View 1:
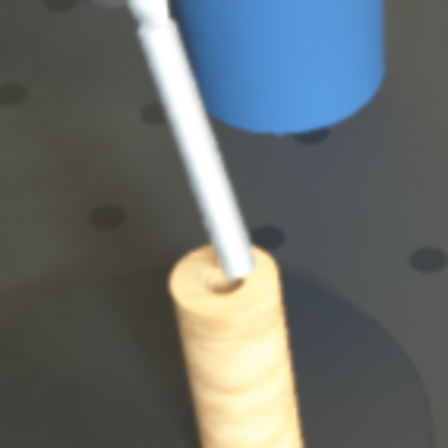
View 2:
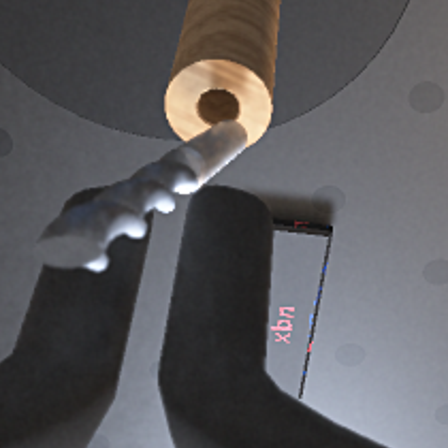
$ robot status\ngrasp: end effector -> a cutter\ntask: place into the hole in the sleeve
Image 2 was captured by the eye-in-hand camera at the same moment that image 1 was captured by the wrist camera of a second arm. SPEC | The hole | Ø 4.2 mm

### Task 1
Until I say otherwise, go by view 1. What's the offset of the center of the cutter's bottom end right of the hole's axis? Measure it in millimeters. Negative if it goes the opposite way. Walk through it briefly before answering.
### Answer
Leading end at x=240, y=272, hole at x=224, y=279
Gap along the axis ≈ 2.1 mm
Pushed straight in, it lands at x=243, y=288
Its miss has a component of 17.5 px right
Scale that way ≈ 9.98 px/mm
Offset = 17.5 / 9.98 = 1.8 mm
Answer: 1.8
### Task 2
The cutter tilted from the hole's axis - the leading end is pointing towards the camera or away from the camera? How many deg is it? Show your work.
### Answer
If it were straight, the cutter would be seen about 49° from end-on
It's seen about 72° from end-on
Its tail end leans 72 - 49 = 23° away from the camera, so its leading end points towards the camera
Answer: towards, 23 degrees
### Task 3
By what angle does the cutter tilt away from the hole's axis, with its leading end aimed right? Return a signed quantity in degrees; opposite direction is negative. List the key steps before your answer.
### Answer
Leading end at x=240, y=272
20 mm back along its center line: x=172, y=76
If it were straight, that would be at x=214, y=105
The difference has a component of 36.9 px left
At about 10.77 px/mm, that's 36.9 / 10.77 = 3.4 mm
Its tail end leans asin(3.4 / 20) = 10° that way, so its leading end points right
Answer: 10
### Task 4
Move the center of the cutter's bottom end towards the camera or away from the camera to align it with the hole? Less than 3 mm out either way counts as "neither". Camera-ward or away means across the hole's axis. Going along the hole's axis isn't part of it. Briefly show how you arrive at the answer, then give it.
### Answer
View 1: leading end at x=240, y=272, hole at x=224, y=279
View 2: leading end at x=230, y=137, hole at x=218, y=107
Let g be the gap along the axis, d the offset away from view 1's camera, and s the offset to the right in view 1
s ≈ 1.8 mm
In view 1 it looks 0.4 mm out along the axis: 0.75 g + 0.66 d = 0.4
In view 2 it looks 2.7 mm out along the axis: 0.49 g - 0.87 d + 0.06 s = 2.7
Solving: g = 2.1 mm, d = -1.8 mm
Answer: neither
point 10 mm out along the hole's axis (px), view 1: x=210, y=200
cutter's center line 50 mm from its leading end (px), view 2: x=96, y=231
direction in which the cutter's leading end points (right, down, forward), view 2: [0.07, -0.17, 0.98]
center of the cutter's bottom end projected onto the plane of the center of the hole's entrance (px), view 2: x=231, y=126
